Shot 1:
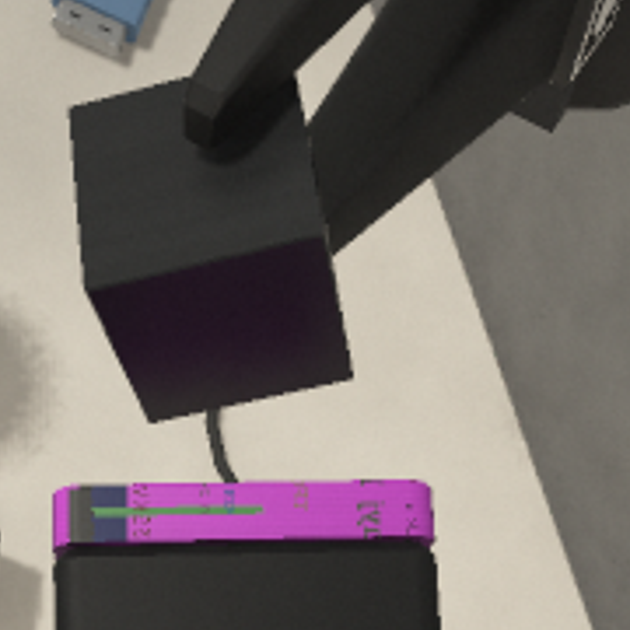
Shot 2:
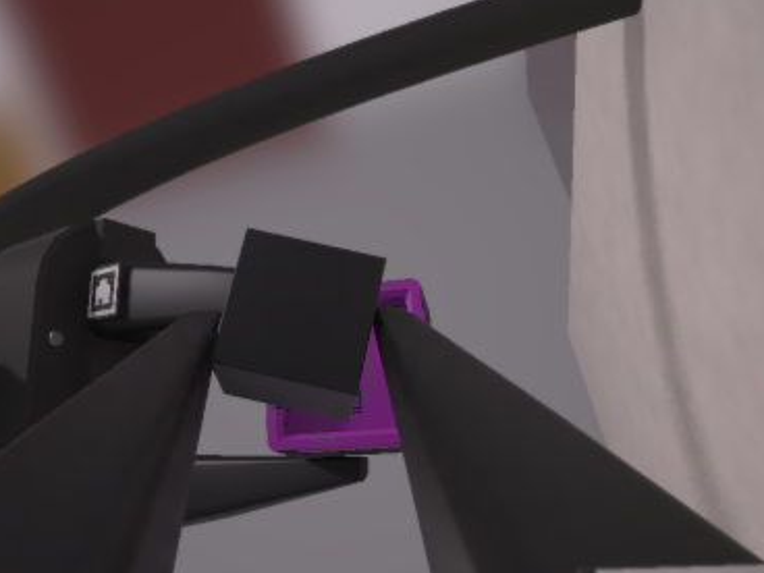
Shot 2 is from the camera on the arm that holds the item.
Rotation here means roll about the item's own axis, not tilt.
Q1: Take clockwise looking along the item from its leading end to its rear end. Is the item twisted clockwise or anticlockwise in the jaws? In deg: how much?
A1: Anticlockwise, 14°

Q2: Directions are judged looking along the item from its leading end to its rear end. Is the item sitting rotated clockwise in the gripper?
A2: No

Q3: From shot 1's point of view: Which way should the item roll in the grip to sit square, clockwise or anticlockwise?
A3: Clockwise
